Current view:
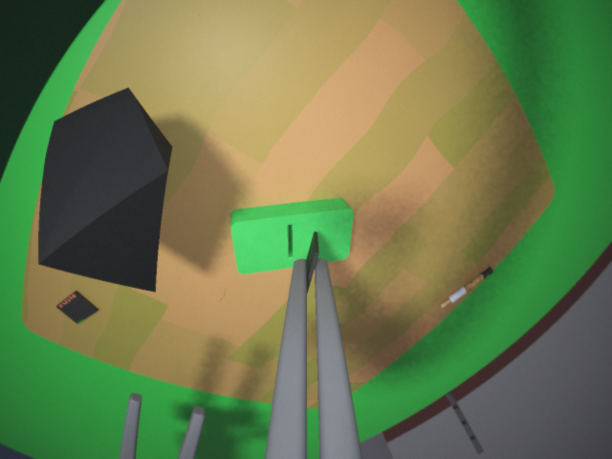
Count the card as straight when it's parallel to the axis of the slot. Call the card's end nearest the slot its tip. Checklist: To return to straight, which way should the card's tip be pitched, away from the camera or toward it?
The tip should be pitched 19° toward the camera.
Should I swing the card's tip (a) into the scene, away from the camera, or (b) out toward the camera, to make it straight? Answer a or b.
b
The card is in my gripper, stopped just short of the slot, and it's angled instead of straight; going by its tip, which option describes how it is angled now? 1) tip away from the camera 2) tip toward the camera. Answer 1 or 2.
1
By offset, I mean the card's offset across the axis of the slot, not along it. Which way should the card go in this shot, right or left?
It should go left.
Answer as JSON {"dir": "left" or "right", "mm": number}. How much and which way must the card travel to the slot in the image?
{"dir": "left", "mm": 10}
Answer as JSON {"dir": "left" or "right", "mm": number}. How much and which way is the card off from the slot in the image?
{"dir": "right", "mm": 10}
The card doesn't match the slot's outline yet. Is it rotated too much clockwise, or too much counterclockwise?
It's rotated too much clockwise.
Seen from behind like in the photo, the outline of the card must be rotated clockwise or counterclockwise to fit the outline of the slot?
counterclockwise
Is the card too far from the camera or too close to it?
Too far from the camera, by 5 mm.
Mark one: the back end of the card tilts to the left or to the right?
left
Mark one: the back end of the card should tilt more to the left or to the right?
right
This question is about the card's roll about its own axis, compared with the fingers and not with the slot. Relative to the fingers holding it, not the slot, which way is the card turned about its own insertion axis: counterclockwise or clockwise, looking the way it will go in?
Clockwise
